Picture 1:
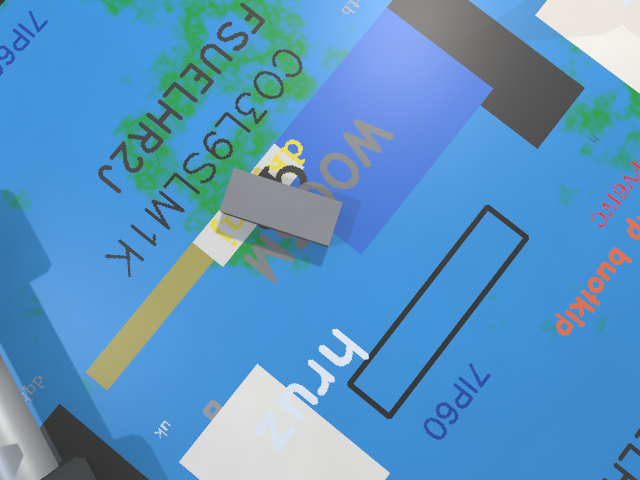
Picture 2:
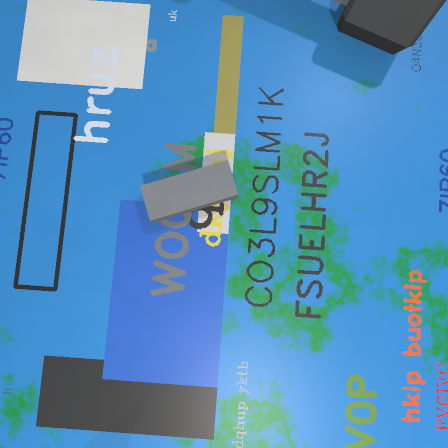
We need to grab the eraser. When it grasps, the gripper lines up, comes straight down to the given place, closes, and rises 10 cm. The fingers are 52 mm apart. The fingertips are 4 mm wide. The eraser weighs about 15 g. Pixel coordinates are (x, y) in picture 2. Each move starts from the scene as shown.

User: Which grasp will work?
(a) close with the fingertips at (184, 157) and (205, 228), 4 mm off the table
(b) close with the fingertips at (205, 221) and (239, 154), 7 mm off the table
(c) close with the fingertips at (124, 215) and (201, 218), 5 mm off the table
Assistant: (a)

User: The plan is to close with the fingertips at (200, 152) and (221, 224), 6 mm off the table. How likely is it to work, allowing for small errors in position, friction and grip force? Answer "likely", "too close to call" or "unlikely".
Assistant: likely

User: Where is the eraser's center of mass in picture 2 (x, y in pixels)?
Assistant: (190, 192)

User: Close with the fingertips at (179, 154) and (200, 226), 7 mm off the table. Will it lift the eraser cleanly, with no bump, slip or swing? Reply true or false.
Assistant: true

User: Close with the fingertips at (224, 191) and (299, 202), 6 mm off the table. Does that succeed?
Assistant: No

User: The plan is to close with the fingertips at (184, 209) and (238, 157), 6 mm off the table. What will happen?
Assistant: A finger hits the eraser on the way in.

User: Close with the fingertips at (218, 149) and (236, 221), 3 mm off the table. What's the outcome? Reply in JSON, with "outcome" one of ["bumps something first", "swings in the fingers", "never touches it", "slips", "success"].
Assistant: {"outcome": "success"}

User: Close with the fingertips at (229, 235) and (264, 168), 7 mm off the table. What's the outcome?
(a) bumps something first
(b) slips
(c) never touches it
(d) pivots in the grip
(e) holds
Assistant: c

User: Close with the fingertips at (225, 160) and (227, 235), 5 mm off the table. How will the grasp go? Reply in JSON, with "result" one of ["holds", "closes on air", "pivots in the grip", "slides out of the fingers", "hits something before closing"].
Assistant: {"result": "holds"}

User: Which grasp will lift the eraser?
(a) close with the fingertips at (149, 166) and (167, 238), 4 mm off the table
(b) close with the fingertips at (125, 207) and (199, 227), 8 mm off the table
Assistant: (a)
